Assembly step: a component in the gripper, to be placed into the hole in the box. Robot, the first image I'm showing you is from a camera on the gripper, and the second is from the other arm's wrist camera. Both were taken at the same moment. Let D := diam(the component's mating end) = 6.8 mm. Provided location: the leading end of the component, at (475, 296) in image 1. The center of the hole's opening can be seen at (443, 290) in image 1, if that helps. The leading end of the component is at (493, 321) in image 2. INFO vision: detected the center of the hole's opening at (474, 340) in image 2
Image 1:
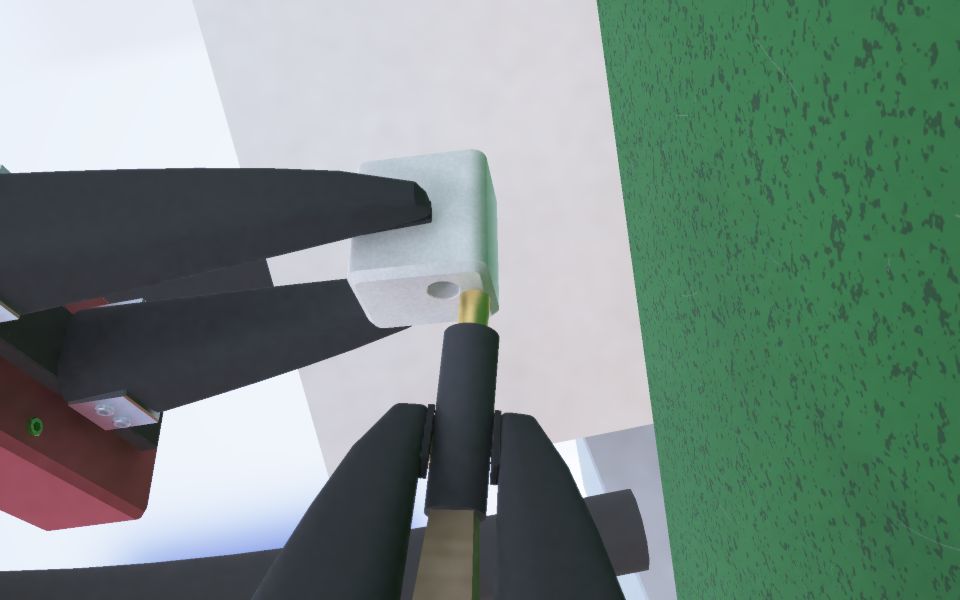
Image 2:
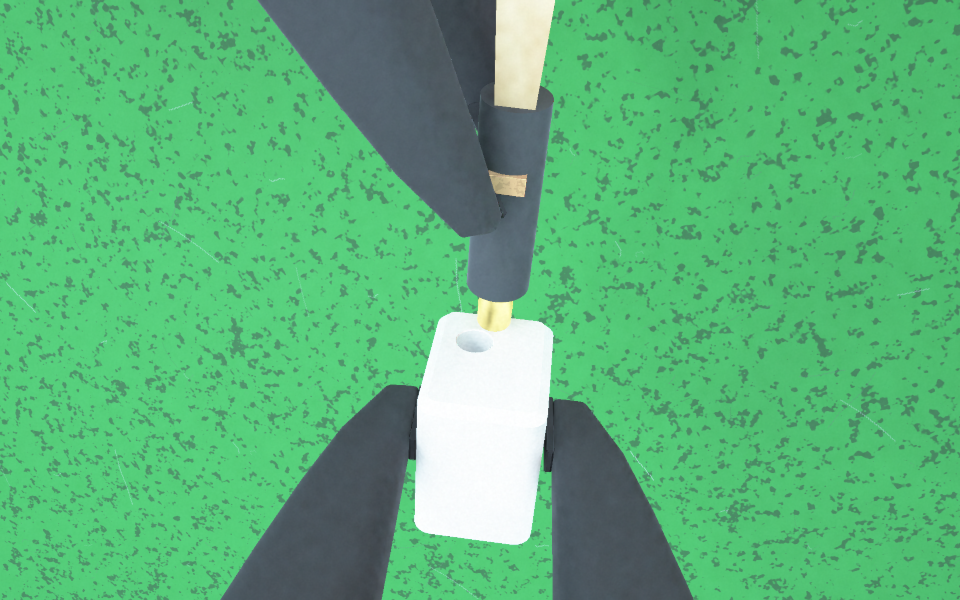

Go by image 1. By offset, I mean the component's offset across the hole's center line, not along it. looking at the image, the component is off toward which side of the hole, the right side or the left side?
the right side
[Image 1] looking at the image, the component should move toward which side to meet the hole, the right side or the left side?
the left side
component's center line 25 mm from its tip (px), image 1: (465, 400)
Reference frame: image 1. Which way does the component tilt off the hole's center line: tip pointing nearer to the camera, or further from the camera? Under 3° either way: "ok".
ok
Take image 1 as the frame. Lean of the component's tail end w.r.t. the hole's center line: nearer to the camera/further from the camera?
further
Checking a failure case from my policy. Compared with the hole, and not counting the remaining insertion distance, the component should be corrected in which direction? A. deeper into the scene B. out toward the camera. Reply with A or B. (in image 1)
B
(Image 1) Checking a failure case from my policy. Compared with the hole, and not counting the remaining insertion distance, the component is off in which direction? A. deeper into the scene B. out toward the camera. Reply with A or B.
A
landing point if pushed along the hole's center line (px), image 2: (493, 322)
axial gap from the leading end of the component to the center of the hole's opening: 0.4 mm
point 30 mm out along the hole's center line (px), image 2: (484, 204)
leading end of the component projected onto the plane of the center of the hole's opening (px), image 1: (475, 295)
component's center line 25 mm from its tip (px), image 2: (504, 217)
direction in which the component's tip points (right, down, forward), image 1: [0.08, -0.86, 0.51]
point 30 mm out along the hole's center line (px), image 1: (440, 415)
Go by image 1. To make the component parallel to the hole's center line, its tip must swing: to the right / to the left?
left
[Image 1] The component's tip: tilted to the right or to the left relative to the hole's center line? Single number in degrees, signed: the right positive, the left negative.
+5
